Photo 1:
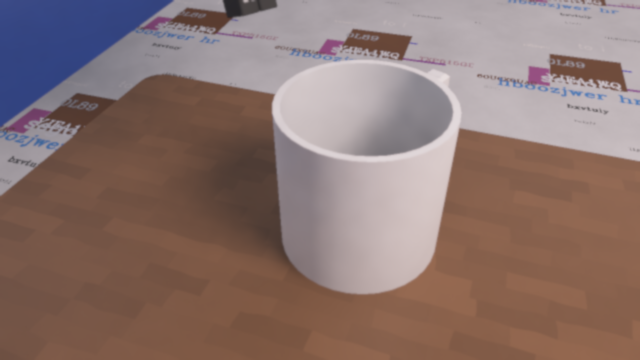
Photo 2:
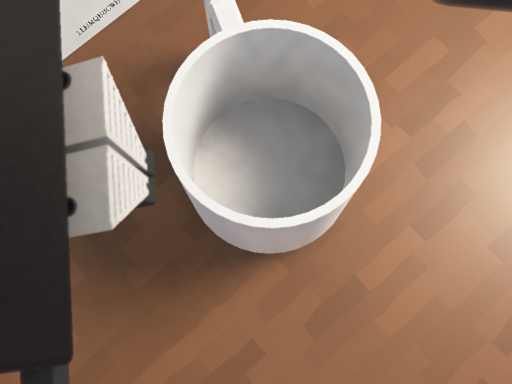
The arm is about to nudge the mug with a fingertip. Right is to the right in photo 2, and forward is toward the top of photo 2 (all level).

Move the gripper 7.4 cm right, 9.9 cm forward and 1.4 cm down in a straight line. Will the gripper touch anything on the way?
No.
